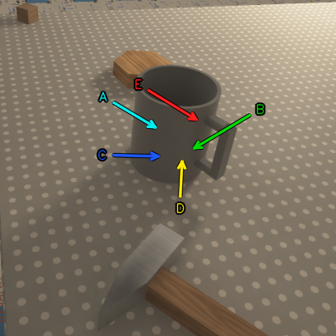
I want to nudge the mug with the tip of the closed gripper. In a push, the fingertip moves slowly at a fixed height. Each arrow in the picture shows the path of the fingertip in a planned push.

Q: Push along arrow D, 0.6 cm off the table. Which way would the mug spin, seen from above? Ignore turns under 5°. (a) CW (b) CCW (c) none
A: b
